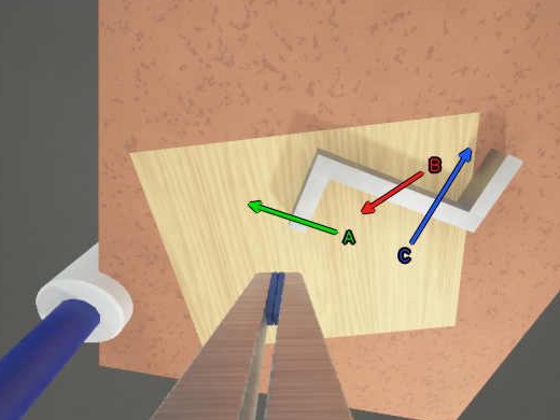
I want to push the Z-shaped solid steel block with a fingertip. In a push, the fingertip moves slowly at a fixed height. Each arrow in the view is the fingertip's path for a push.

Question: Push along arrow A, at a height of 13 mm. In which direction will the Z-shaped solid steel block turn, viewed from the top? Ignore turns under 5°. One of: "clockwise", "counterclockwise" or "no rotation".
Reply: clockwise
